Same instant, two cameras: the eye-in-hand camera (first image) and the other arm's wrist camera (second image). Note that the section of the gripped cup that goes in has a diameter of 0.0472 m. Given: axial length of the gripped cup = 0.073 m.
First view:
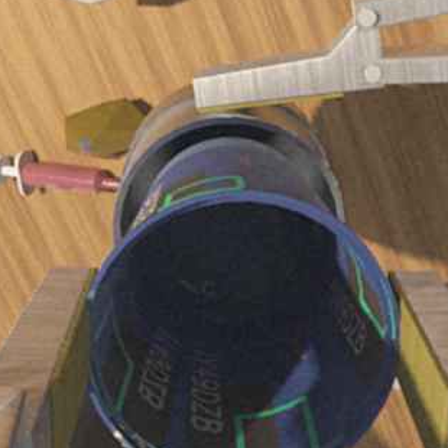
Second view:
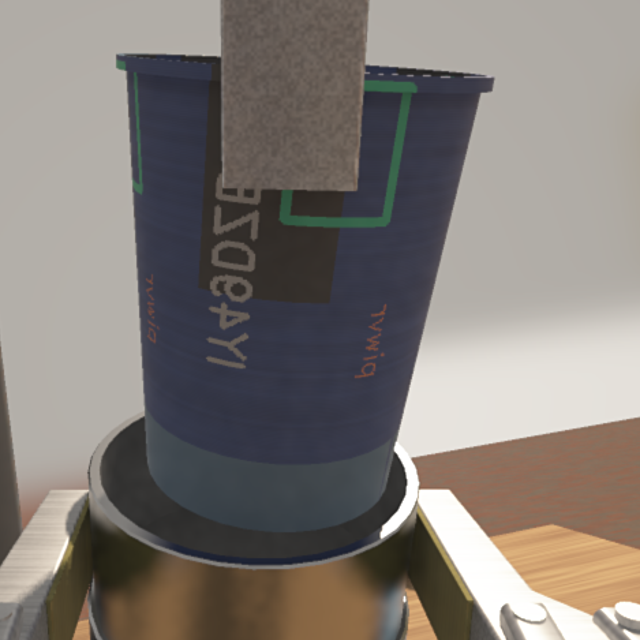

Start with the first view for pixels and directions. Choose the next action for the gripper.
It's lined up and straight, so slide it straight in.
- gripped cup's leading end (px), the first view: [229, 221]
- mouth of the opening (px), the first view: [229, 229]
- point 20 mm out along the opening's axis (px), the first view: [230, 257]
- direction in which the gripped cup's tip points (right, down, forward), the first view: [-0.02, -0.17, 0.99]
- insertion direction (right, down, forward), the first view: [-0.01, -0.20, 0.98]
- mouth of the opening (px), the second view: [252, 461]
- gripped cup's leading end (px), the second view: [266, 459]
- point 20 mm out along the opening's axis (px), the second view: [256, 370]
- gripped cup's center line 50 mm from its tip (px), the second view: [289, 208]
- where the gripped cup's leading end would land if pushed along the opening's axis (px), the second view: [266, 463]
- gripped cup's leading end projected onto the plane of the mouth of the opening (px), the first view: [229, 220]
